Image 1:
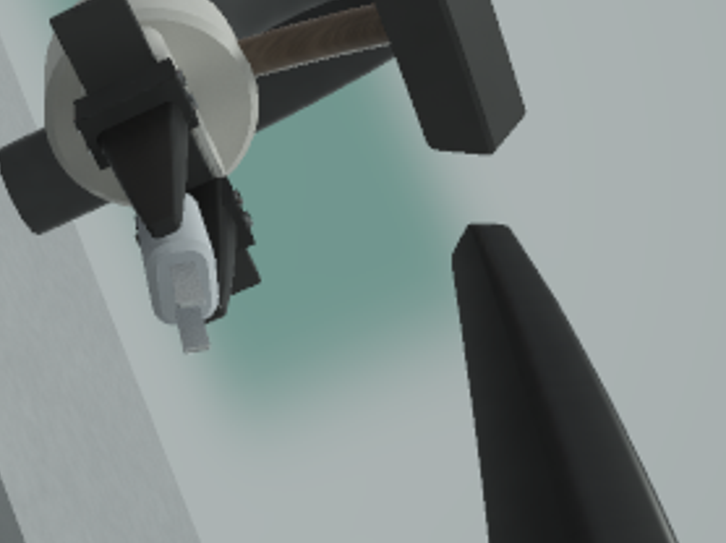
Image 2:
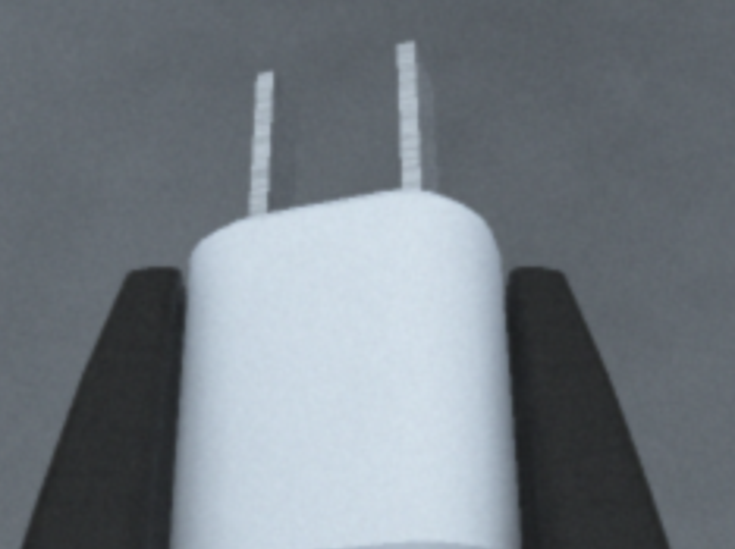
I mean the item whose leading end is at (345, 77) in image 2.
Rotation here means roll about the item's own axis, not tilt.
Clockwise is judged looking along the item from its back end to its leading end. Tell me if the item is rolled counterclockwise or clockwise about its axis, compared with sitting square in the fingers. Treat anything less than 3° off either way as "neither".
Counterclockwise
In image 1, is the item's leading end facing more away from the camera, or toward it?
Toward
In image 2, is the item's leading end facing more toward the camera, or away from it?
Away
